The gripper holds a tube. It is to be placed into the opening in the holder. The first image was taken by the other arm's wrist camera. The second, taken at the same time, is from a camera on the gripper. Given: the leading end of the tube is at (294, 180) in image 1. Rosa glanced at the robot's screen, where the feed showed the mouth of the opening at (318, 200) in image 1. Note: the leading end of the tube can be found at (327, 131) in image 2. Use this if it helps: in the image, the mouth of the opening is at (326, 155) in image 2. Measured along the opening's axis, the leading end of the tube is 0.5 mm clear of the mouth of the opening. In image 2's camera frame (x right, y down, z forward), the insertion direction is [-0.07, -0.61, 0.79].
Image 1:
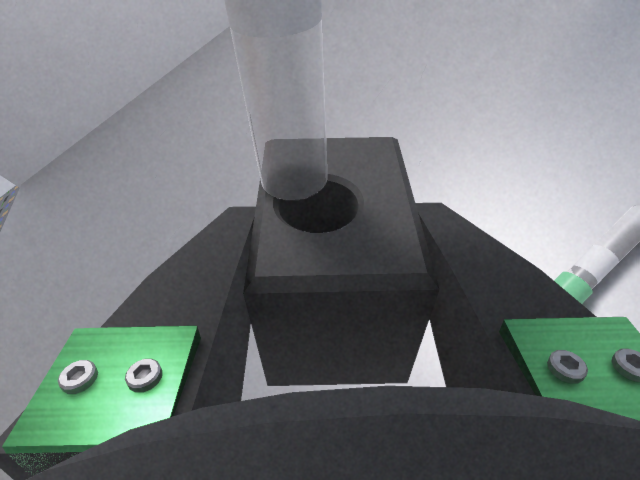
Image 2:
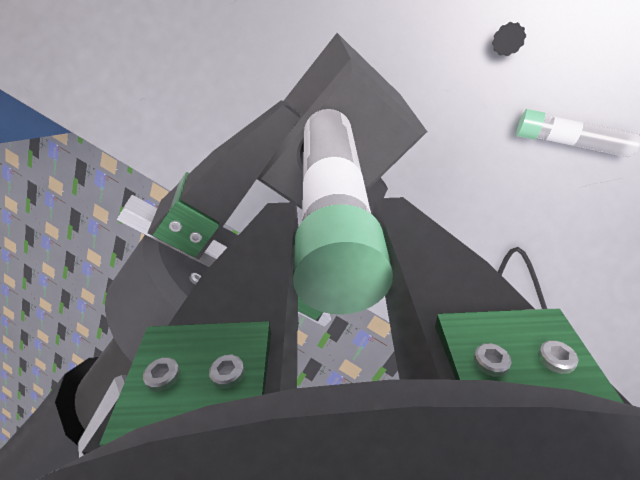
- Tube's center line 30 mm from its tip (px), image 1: (280, 58)
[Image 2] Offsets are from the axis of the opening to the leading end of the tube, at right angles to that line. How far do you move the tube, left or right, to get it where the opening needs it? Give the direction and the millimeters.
2.2 mm left
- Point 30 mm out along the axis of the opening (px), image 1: (315, 74)
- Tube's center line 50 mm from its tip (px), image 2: (335, 210)
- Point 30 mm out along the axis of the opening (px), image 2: (334, 198)
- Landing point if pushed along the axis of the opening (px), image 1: (294, 182)
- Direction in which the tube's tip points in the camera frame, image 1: [0.04, 0.67, 0.74]
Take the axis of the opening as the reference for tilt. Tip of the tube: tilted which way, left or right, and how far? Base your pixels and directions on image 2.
2° to the right
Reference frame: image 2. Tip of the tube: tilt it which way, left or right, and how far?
2° to the left
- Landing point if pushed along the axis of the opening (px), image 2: (327, 130)
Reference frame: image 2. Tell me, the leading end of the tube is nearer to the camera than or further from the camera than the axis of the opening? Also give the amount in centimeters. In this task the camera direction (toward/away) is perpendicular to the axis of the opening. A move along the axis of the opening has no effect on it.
Nearer, 0.91 cm
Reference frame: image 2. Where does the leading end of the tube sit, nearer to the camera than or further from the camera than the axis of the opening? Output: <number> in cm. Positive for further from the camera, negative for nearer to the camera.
-0.91
